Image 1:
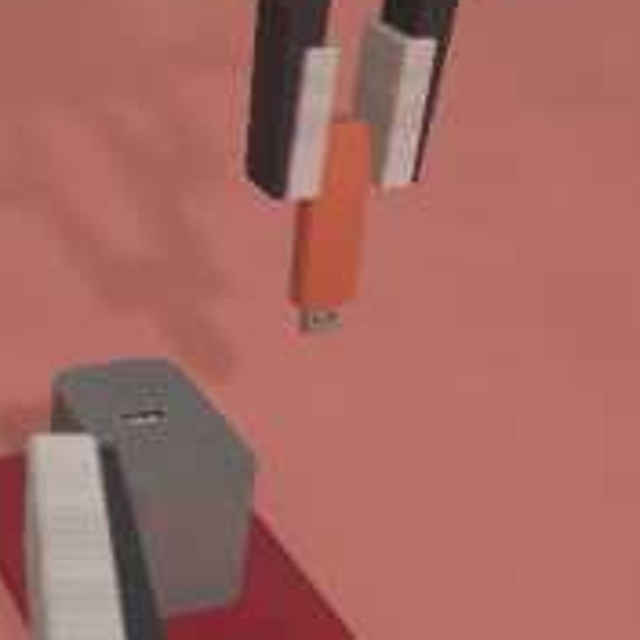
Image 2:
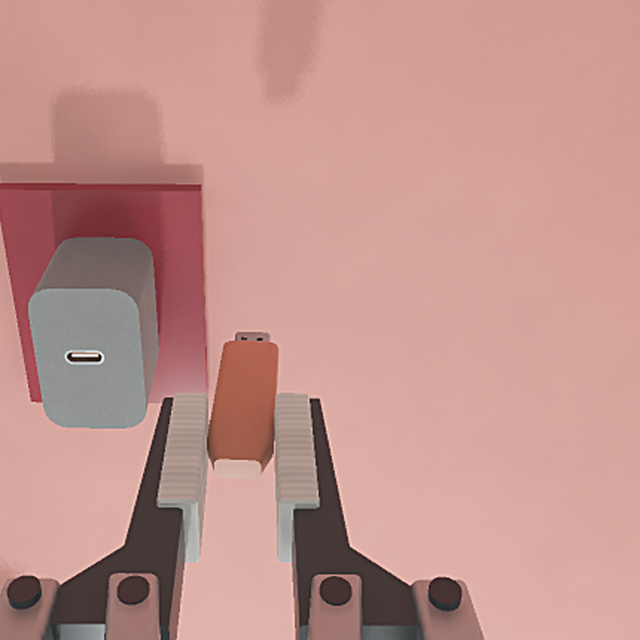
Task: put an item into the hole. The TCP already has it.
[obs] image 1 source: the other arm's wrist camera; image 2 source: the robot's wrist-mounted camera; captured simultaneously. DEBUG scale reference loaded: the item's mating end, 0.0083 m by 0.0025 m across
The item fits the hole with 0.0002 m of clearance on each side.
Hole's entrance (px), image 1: (142, 416)
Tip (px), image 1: (318, 330)
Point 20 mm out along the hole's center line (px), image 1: (152, 323)
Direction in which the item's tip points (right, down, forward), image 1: [0.03, 0.89, 0.46]
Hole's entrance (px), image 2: (84, 357)
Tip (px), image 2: (252, 335)
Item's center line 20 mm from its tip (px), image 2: (247, 386)
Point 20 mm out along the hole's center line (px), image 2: (66, 406)
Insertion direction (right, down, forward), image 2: [0.00, -0.48, 0.87]
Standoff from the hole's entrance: 6.4 mm
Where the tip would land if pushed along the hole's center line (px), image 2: (253, 321)
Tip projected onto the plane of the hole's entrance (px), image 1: (314, 357)

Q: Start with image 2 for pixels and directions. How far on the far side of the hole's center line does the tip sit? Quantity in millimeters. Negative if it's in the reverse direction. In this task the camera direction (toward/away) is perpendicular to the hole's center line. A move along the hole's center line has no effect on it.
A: -19.3

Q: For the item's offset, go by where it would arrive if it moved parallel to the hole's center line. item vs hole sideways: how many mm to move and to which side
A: 38.9 mm, left

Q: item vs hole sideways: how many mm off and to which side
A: 38.9 mm, right

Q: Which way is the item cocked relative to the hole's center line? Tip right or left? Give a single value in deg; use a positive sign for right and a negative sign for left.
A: +3.1

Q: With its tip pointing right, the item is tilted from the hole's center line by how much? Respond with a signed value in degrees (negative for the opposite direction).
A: +3.1

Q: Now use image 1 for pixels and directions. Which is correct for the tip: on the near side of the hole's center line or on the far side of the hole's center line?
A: Far side

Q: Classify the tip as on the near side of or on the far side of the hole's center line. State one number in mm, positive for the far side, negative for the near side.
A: +30.7
